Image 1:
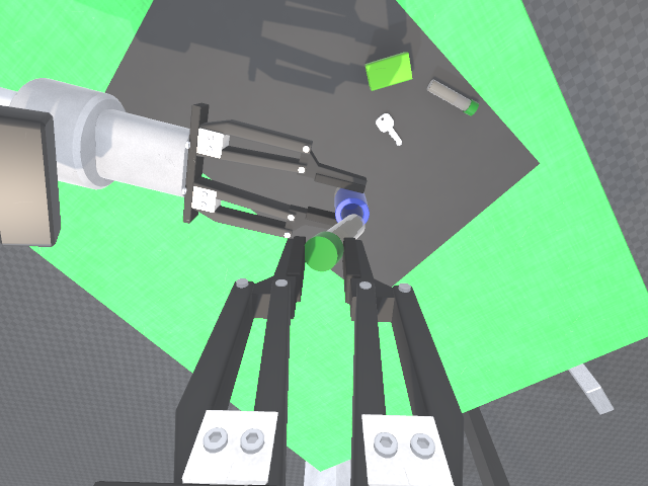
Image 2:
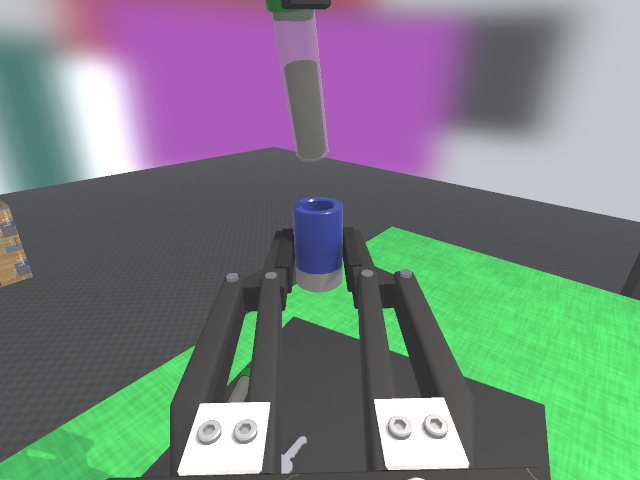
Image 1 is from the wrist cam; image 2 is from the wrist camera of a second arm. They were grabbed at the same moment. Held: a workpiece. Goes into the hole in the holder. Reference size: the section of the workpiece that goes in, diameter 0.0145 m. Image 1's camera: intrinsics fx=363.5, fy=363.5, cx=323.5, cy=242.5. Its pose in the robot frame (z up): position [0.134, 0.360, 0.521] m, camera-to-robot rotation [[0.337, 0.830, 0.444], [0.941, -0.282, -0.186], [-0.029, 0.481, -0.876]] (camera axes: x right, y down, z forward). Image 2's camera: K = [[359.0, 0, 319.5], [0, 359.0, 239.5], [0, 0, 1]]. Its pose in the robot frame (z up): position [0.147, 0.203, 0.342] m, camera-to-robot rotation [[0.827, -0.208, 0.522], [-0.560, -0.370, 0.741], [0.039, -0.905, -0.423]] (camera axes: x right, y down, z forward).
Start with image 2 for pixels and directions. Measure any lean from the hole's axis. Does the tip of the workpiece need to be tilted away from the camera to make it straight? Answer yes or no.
no
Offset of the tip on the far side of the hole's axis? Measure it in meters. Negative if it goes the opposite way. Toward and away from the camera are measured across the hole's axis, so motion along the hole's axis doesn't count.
0.000
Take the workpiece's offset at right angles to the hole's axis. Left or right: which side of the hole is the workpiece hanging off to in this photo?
left
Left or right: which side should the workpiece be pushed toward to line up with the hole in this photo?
right
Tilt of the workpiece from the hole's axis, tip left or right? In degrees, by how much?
5.4° right
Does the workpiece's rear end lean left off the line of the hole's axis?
yes
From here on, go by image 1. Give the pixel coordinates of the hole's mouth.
(352, 214)
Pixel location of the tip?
(354, 225)
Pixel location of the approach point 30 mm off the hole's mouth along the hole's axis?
(355, 231)
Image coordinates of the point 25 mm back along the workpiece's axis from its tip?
(344, 233)
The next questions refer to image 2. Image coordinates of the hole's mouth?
(317, 204)
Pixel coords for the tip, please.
(312, 153)
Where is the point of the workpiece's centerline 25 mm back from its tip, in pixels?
(304, 99)
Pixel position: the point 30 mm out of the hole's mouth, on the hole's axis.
(316, 140)
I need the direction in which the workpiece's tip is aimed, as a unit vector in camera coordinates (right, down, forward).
[0.10, 0.71, 0.70]
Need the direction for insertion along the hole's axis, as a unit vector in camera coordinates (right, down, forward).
[0.02, 0.91, 0.42]
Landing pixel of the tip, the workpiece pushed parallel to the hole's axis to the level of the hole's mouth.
(313, 205)
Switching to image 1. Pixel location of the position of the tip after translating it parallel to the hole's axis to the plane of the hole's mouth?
(352, 211)
